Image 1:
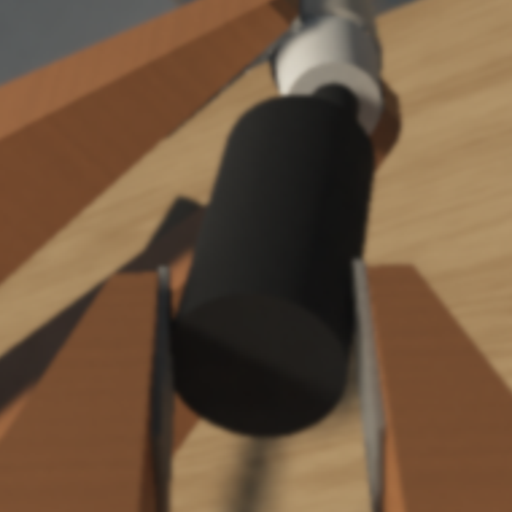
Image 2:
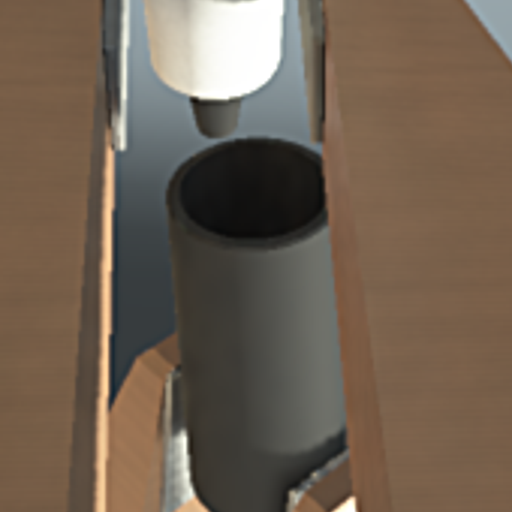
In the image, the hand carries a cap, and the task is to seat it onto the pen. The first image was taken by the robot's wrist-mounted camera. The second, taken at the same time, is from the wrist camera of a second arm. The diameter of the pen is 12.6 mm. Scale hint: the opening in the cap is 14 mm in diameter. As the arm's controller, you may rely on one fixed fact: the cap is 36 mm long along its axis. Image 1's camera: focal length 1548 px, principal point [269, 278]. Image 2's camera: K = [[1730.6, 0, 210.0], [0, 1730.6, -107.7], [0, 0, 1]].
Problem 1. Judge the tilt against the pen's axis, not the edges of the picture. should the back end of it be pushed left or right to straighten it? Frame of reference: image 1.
right

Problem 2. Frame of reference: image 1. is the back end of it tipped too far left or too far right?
left

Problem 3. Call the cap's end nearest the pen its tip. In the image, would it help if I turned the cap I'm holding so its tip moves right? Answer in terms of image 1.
No

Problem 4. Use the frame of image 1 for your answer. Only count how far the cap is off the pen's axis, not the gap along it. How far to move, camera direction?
1 mm away from the camera.

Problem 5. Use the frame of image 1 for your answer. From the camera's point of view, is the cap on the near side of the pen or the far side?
The near side.

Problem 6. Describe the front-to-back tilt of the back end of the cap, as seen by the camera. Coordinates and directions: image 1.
Leaning away from the camera

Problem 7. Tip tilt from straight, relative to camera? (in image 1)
4° toward the camera.

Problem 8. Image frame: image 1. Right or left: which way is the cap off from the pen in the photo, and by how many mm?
Left, 4 mm
